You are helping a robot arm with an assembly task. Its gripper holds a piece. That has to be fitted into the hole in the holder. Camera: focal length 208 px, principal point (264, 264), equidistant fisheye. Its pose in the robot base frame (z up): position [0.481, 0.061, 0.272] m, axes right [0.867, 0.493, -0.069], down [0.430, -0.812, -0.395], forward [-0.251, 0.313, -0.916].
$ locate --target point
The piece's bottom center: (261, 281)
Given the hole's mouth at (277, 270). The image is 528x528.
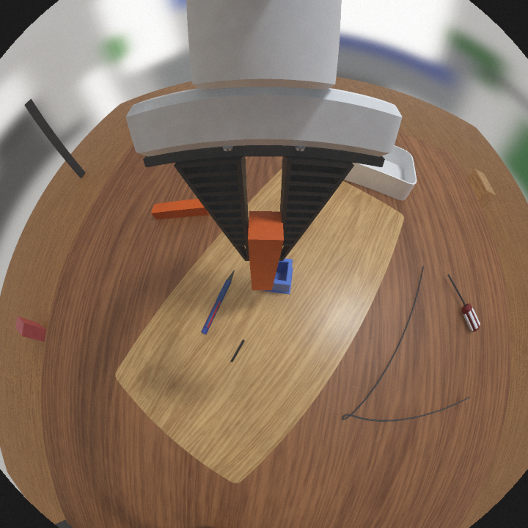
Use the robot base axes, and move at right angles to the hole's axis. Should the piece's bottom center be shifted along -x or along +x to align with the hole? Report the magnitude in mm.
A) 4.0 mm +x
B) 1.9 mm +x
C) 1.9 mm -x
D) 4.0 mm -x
A

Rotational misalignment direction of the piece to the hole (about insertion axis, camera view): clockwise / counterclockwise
counterclockwise

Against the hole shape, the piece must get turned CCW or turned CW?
CW

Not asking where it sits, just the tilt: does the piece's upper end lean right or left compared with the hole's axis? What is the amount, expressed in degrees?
6° right

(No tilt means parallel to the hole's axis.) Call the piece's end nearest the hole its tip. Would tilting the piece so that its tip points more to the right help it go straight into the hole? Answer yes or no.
yes

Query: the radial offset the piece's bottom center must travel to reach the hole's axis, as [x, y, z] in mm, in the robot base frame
[4.0, 27.4, 0.0]

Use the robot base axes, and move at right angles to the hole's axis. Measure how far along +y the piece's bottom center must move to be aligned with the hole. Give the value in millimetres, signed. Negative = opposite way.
27.4

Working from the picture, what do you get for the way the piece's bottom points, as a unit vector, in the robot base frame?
[-0.09, -0.05, -0.99]

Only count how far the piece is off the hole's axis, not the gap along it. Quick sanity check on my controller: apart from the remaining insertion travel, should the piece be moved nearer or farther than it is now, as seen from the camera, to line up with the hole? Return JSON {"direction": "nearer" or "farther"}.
{"direction": "farther"}

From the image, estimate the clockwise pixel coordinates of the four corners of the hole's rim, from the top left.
(269, 260), (288, 262), (285, 280), (266, 278)

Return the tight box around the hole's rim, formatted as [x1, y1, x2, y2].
[266, 260, 288, 280]

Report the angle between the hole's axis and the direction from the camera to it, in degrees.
22

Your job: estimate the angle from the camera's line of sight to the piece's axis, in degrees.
19

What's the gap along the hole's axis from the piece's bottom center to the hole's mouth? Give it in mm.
Hard to tell from this far: probably 19 to 46 mm. A closer look would settle it.

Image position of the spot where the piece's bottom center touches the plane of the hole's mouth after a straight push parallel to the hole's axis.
(263, 287)

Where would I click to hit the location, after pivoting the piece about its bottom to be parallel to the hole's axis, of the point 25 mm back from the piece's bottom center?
(259, 272)
